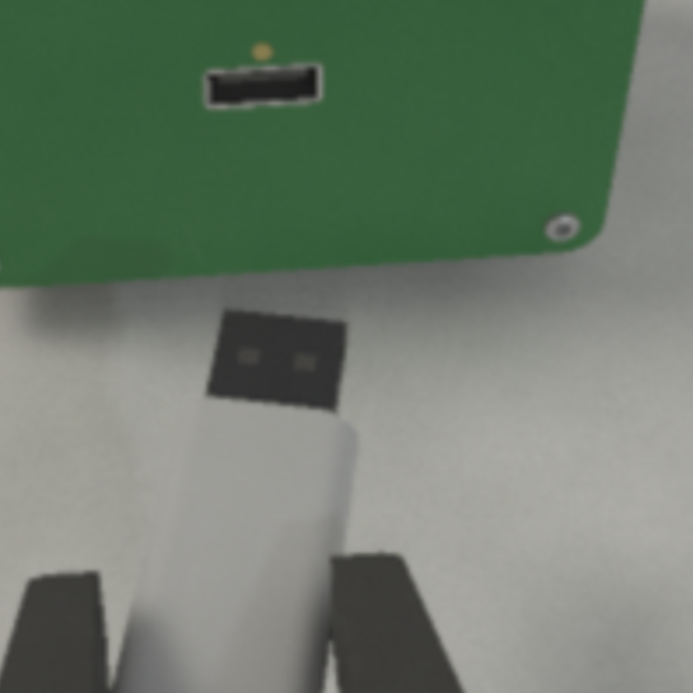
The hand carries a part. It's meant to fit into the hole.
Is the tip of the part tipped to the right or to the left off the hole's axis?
right

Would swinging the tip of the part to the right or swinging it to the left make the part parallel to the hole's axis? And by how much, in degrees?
left, 13°

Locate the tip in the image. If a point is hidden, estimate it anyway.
(285, 328)

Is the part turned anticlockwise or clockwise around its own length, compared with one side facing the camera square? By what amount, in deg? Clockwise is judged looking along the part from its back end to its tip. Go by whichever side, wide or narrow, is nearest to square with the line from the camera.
anticlockwise, 7°

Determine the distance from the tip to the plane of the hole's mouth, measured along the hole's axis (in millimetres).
37 mm

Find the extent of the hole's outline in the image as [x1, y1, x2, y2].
[207, 66, 318, 105]

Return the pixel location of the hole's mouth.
(263, 86)

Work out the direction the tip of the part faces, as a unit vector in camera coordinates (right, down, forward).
[0.17, -0.73, 0.67]

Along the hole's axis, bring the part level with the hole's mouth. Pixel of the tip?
(258, 77)

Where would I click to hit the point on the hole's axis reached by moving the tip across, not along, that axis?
(291, 337)

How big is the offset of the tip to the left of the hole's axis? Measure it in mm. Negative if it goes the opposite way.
0

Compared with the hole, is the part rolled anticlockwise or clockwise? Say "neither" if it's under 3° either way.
neither

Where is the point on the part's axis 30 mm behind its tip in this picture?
(235, 596)

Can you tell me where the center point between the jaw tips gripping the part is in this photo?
(217, 601)

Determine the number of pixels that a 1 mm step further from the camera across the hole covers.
6.8

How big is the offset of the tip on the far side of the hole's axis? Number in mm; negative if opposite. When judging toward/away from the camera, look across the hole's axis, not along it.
-1
